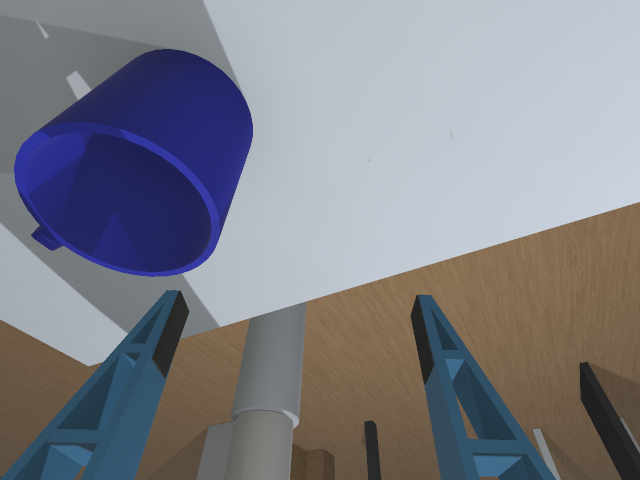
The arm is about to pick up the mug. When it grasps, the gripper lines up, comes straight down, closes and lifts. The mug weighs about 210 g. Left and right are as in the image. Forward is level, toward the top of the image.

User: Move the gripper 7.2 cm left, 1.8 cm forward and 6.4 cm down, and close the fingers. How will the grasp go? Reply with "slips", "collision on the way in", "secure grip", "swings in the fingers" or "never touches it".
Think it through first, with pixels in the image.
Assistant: Open fingertips: (69, 170) and (248, 172)
Their height above the table: 4.9 cm
Way in: clear.
The fingers overlap it by 3.7 cm from their tips.
Width at the pads: 7.6 cm
Once gripped, the pads press on it head-on.
Weight: about 210 g
Center of mass: (156, 157), 0.7 cm horizontally from the middle of where it's gripped
The pads can hold that.
Answer: secure grip

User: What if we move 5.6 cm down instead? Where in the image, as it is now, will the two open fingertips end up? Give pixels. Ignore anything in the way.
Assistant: (218, 212) and (394, 214)

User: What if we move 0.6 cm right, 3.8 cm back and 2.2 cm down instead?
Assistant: (229, 313) and (404, 316)

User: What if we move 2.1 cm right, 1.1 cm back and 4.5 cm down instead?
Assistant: (260, 242) and (436, 245)

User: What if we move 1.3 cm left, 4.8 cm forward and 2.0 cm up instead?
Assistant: (64, 246) and (410, 252)
